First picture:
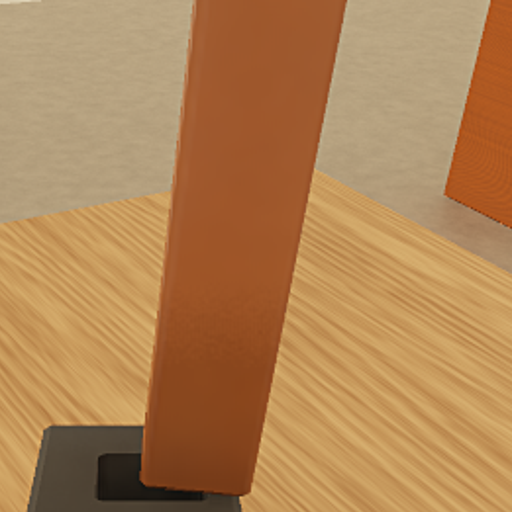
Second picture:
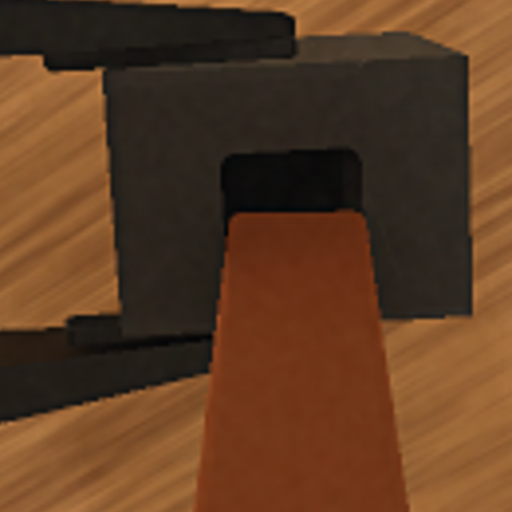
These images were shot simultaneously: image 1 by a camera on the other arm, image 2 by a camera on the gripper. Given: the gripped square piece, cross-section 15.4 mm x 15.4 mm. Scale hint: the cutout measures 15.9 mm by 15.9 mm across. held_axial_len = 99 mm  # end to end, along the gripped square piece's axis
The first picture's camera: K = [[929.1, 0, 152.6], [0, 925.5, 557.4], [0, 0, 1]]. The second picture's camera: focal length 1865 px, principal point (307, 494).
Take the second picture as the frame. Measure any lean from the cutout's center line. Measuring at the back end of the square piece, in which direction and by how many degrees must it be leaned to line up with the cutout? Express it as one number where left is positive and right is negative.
-3°

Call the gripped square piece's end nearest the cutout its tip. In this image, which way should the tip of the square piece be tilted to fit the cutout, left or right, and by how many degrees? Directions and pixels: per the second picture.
Left, 3 degrees

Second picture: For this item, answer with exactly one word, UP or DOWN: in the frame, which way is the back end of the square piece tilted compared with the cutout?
DOWN

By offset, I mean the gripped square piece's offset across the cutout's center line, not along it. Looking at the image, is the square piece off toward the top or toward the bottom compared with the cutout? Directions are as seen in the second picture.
It's off toward the bottom of the image.

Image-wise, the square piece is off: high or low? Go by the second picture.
Low
